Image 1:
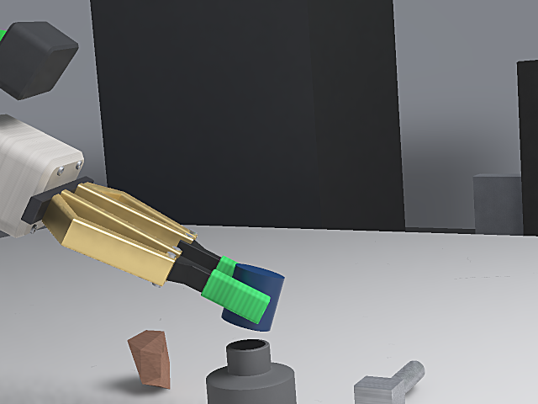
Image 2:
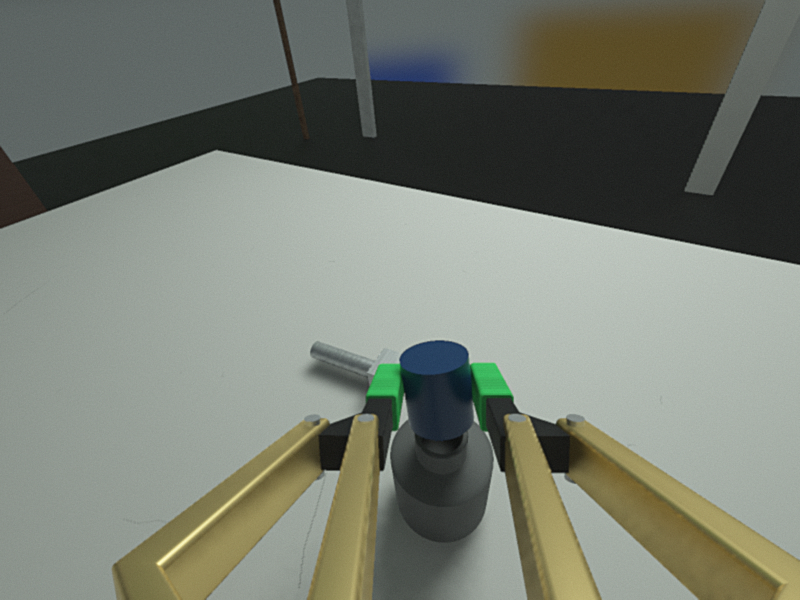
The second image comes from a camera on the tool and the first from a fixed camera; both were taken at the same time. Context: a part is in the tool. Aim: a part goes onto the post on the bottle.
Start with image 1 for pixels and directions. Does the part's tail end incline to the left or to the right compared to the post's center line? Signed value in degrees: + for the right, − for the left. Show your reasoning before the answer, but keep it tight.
Lower end at [245, 323]
20 mm back along its center line: [255, 286]
If it were straight, that would be at [242, 285]
The difference has a component of 13.0 px to the right
At about 1.93 px/mm, that's 13.0 / 1.93 = 6.7 mm
Its tail end leans asin(6.7 / 20) = 20° that way, so its lower end points to the left
Final answer: 20
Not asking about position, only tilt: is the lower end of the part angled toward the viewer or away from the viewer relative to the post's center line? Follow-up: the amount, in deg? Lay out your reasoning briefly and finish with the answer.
If it were straight, the part would be seen about 76° from end-on
It's seen about 80° from end-on
Its tail end leans 80 - 76 = 4° away from the viewer, so its lower end points toward the viewer
Final answer: 4° toward
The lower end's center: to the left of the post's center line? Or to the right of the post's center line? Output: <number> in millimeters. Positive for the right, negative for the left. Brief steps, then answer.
Lower end at [245, 323], post at [247, 344]
Gap along the axis ≈ 11.3 mm
Pushed straight on, it lands at [247, 344]
Its miss has a component of 0.5 px to the left
Scale that way ≈ 1.92 px/mm
Offset = 0.5 / 1.92 = 0.3 mm
Final answer: -0.3
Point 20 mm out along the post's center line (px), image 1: [244, 307]
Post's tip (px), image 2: [441, 432]
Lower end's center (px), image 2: [441, 418]
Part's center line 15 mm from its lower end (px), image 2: [437, 386]
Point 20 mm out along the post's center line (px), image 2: [441, 404]
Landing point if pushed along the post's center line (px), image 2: [441, 433]
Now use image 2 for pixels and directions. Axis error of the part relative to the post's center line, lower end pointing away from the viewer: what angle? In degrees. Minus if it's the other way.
-19
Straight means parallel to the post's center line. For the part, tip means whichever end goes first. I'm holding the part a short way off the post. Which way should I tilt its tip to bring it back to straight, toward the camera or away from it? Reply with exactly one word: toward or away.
away
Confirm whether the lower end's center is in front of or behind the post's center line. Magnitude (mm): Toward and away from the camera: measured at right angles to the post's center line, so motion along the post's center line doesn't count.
0.3 mm in front
